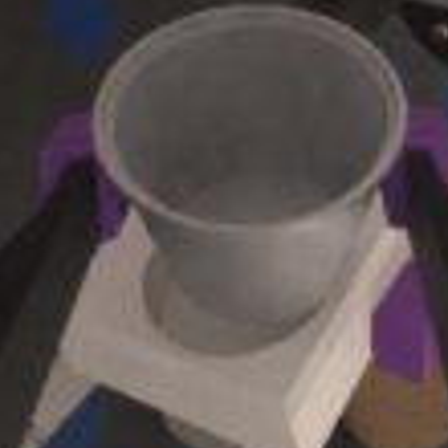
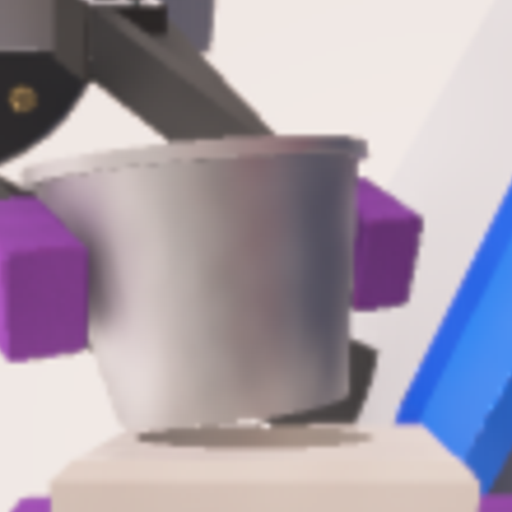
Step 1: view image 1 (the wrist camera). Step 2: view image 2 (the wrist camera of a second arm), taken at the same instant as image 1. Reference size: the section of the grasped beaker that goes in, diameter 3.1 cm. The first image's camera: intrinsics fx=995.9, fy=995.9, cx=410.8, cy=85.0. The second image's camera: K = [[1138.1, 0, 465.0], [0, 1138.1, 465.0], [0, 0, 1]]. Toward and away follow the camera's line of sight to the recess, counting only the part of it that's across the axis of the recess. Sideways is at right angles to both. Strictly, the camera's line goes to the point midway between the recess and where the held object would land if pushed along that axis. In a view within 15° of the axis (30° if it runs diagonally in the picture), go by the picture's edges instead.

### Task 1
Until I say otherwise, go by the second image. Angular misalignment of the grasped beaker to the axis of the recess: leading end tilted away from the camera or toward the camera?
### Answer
away
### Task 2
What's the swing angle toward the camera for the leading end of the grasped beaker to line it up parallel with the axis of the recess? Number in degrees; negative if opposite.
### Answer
3
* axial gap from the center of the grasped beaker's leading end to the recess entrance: 4.3 mm
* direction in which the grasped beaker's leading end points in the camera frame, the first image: [-0.07, 0.70, 0.71]
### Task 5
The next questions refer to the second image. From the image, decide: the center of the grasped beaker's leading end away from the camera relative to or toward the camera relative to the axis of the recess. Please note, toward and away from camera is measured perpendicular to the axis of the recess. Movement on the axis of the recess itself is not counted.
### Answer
toward
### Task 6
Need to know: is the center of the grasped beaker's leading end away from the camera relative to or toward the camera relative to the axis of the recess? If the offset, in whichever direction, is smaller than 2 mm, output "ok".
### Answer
toward
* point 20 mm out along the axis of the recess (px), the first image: [215, 194]
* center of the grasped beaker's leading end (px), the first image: [260, 242]
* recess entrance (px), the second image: [256, 436]
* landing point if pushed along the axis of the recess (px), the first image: [264, 257]
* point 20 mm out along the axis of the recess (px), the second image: [256, 292]
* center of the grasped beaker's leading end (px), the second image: [235, 407]
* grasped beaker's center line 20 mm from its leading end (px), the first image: [255, 165]
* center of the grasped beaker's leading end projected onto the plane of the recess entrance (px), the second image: [235, 438]
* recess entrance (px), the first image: [240, 268]
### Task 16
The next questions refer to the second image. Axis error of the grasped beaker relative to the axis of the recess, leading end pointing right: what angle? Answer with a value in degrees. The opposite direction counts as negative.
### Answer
8
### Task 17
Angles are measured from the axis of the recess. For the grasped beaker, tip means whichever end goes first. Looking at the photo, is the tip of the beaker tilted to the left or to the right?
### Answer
To the right.
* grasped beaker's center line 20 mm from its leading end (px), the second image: [213, 259]
